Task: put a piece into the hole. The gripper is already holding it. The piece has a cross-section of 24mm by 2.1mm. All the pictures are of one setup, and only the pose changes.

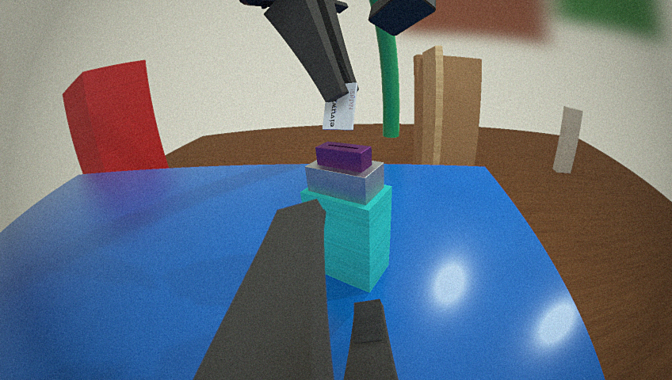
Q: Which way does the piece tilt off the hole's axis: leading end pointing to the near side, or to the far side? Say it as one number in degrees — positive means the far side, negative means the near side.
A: -20
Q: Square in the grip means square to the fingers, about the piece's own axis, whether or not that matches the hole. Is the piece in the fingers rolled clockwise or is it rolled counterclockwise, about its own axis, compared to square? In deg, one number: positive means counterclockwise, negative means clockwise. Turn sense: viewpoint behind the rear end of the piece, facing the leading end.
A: 1
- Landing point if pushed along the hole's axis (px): [338, 147]

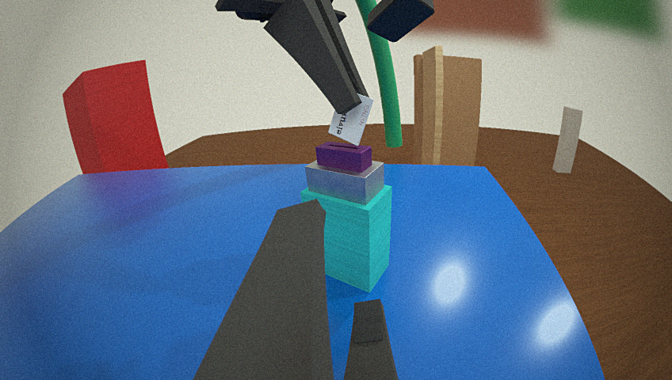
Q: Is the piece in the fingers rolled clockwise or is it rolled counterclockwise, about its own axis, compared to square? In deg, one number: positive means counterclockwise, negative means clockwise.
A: -2
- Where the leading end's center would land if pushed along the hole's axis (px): [343, 147]

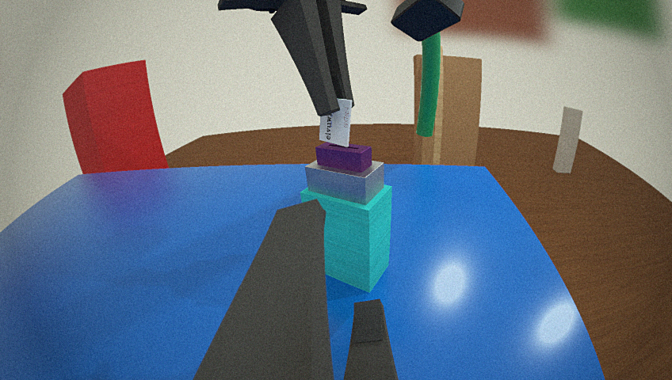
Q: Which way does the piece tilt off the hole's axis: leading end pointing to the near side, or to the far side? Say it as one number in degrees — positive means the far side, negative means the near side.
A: 1
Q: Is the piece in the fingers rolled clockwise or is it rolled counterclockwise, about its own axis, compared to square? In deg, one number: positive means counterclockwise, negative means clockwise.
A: 14
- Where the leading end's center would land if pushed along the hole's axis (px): [333, 145]

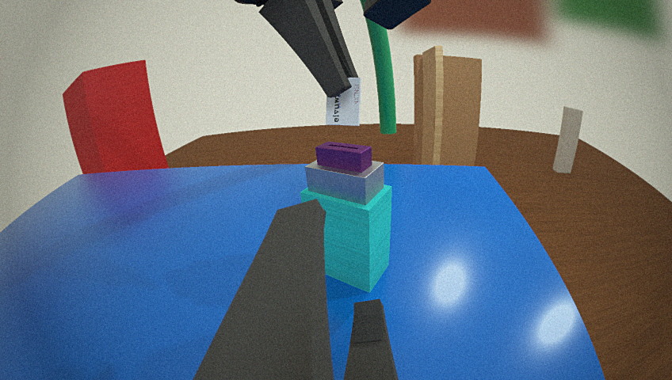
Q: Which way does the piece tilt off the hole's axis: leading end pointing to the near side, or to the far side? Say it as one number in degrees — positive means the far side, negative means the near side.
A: -12
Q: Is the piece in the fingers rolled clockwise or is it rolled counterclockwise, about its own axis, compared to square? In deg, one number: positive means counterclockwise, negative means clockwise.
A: 8
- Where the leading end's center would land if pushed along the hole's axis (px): [343, 147]

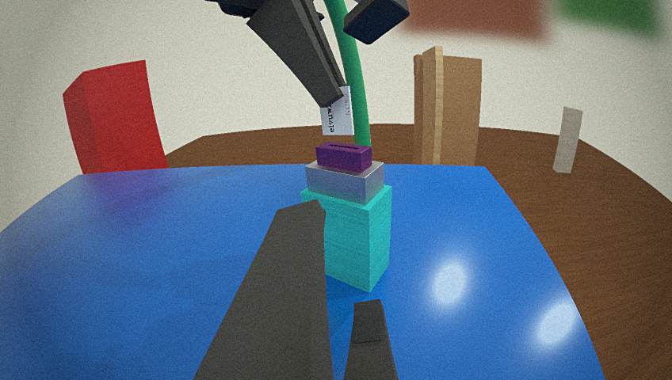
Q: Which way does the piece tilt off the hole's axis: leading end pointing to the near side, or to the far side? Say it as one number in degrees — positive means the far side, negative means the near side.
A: -4
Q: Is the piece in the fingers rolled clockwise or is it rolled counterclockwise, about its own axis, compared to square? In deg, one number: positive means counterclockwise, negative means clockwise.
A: -7
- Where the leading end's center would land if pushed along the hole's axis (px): [339, 147]

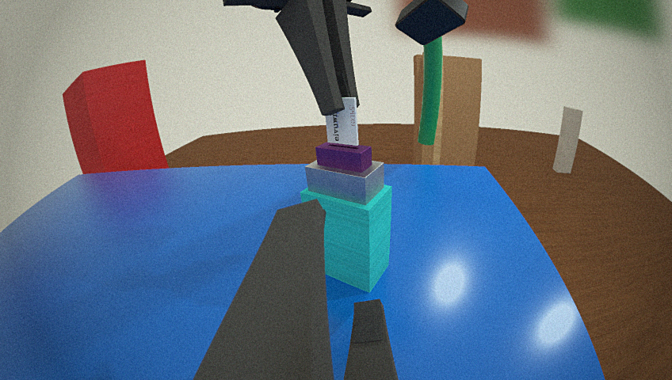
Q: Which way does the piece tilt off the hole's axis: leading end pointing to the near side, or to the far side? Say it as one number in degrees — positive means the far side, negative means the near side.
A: 0
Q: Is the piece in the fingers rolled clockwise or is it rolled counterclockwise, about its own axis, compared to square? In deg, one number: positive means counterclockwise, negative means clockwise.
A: 15
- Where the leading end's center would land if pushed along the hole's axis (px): [342, 146]

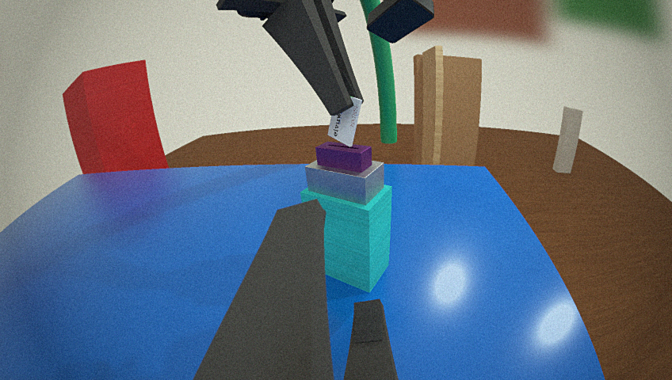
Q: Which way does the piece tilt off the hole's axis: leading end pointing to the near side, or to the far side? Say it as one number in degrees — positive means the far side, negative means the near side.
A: 2
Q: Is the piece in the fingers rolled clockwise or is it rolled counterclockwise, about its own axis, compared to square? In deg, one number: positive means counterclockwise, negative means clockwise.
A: -17
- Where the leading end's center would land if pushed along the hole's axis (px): [339, 146]

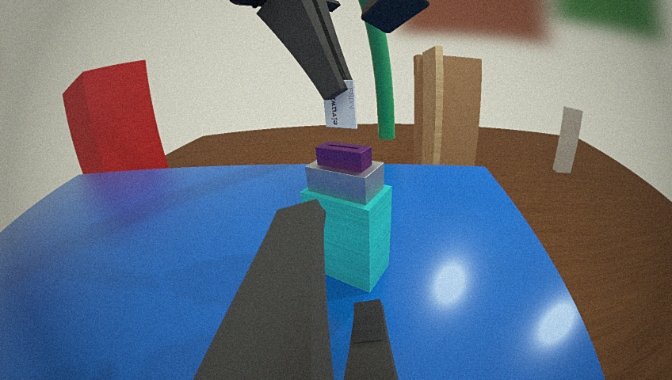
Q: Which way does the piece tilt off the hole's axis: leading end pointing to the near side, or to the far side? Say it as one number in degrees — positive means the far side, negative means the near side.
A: 0
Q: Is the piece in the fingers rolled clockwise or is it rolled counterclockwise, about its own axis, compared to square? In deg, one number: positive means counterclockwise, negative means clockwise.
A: 0
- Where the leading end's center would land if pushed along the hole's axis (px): [342, 146]
